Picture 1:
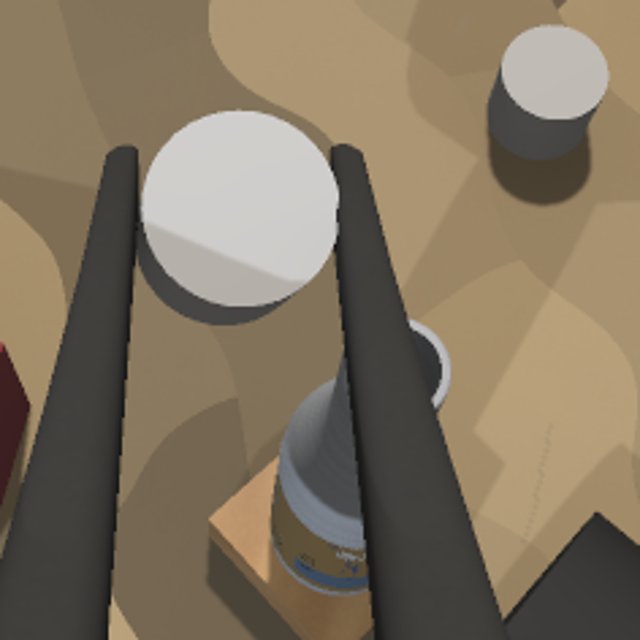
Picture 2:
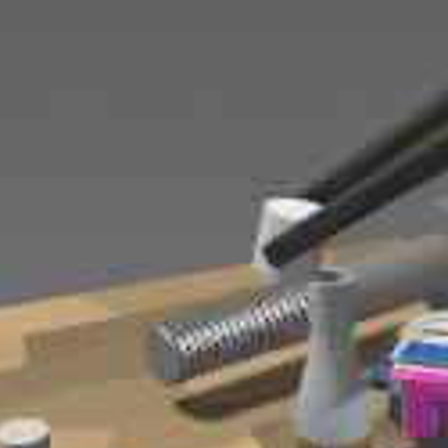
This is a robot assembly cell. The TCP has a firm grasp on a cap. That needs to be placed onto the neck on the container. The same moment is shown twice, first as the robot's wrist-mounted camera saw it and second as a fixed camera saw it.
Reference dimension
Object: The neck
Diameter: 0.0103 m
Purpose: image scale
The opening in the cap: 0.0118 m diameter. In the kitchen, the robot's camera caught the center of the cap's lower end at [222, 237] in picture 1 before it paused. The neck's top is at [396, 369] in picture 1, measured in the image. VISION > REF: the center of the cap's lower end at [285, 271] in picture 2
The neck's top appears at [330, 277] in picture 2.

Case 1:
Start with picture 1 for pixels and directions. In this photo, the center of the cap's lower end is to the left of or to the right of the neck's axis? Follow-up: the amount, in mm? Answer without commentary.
left, 17 mm

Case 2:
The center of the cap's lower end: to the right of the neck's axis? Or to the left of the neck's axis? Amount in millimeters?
left, 17 mm

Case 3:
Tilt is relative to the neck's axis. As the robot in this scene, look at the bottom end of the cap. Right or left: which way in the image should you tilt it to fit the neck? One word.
right

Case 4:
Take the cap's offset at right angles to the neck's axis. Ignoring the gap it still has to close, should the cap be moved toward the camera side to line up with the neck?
Yes

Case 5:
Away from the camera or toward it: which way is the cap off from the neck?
away

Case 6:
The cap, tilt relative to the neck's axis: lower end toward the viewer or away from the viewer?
away

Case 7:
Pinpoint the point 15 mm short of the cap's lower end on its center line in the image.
[240, 208]

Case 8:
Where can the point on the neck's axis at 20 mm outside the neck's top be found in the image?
[421, 300]

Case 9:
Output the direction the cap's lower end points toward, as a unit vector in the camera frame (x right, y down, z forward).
[-0.05, 0.16, 0.99]

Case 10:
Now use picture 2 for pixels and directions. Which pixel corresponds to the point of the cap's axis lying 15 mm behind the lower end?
[297, 211]

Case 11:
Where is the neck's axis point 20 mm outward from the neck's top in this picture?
[329, 200]

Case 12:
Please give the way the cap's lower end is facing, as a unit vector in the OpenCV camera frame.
[-0.13, 0.88, 0.45]

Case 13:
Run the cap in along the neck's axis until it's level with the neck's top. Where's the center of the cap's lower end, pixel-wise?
[286, 305]

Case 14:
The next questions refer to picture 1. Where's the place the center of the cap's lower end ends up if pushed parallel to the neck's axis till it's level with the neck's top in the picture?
[222, 270]

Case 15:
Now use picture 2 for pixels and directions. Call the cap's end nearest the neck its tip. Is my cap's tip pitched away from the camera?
No.

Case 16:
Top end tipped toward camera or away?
away

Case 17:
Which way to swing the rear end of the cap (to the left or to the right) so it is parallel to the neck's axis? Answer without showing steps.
left

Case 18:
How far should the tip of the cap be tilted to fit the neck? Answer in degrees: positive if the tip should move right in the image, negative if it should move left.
+12.1°
